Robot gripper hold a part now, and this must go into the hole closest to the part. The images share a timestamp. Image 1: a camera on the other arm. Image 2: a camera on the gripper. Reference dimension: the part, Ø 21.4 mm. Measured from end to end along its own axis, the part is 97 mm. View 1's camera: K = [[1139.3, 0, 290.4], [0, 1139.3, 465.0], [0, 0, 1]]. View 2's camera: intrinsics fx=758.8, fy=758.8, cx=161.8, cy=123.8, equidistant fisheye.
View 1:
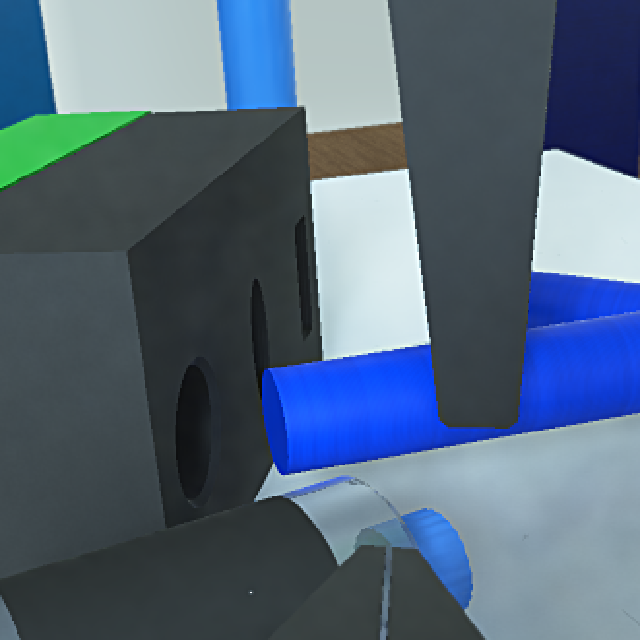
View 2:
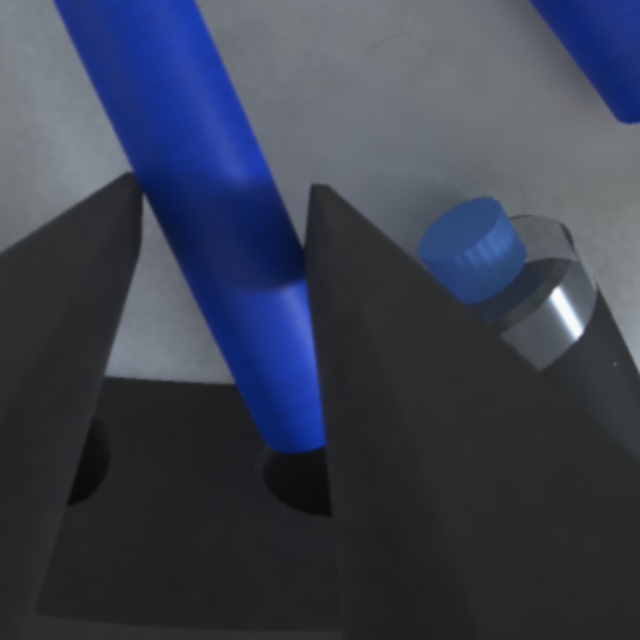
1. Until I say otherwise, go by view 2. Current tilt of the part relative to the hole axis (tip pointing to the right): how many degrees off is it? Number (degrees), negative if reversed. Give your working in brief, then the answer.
Tip at (312, 415)
50 mm back along its center line: (212, 193)
If it were straight, that would be at (345, 170)
The difference has a component of 128.4 px to the left
At about 5.8 px/mm, that's 128.4 / 5.8 = 22.1 mm
Its tail end leans asin(22.1 / 50) = 26° that way, so its tip points to the right
=> 26
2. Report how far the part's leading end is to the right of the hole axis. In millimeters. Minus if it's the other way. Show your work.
Tip at (312, 415), hole at (328, 469)
Gap along the axis ≈ 13.9 mm
Pushed straight in, it lands at (303, 469)
Its miss has a component of 24.2 px to the left
Scale that way ≈ 4.86 px/mm
Offset = 24.2 / 4.86 = 5.0 mm
=> -5.0
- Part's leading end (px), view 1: (274, 422)
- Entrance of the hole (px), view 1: (200, 432)
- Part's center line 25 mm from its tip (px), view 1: (393, 403)
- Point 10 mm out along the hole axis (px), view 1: (249, 433)
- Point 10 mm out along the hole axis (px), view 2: (335, 431)
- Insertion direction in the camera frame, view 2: [-0.04, 0.97, 0.23]
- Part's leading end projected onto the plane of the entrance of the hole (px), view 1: (207, 421)
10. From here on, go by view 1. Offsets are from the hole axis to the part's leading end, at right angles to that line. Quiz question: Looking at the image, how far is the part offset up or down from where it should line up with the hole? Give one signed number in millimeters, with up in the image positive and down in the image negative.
+2.2 mm
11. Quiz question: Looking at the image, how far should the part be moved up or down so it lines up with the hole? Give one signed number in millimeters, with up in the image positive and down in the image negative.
-2.2 mm
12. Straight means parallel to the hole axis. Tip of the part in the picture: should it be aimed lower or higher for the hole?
higher
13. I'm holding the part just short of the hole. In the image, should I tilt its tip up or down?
Up
